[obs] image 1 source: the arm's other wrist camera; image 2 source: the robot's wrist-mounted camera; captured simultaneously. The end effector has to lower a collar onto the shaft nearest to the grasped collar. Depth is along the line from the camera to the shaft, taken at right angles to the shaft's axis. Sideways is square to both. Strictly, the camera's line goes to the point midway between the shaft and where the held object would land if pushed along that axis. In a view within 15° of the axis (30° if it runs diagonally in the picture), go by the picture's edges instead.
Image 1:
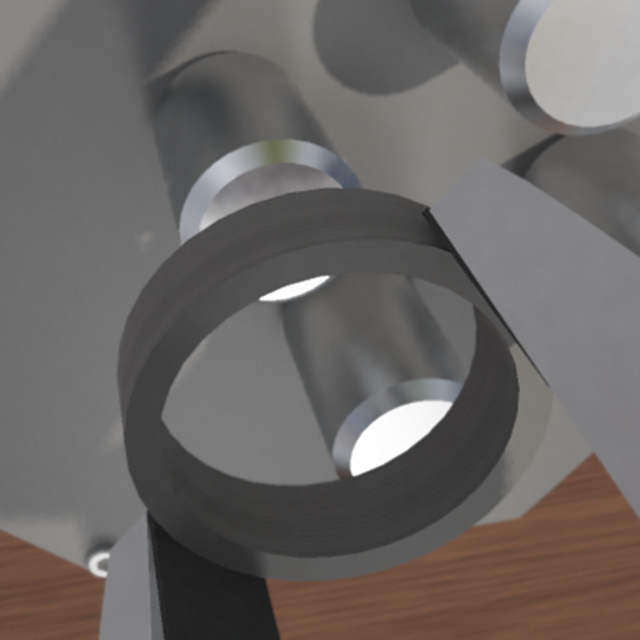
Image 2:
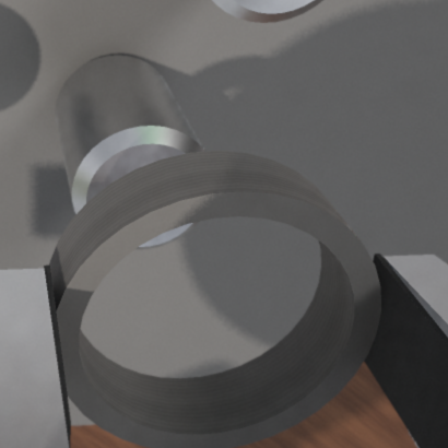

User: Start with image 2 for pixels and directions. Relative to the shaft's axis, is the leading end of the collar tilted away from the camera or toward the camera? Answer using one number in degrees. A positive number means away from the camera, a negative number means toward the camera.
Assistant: 0

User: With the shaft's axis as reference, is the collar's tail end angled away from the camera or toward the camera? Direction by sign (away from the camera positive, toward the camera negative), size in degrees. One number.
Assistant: 0

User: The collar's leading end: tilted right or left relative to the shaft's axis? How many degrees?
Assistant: 0°
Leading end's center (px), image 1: [313, 360]
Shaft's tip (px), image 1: [277, 233]
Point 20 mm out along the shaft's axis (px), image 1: [322, 337]
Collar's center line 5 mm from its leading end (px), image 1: [326, 394]
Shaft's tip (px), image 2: [146, 197]
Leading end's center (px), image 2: [196, 282]
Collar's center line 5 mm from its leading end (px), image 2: [206, 309]
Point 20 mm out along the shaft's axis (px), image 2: [177, 280]
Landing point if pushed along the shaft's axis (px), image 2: [160, 195]
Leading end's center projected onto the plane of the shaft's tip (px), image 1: [267, 247]
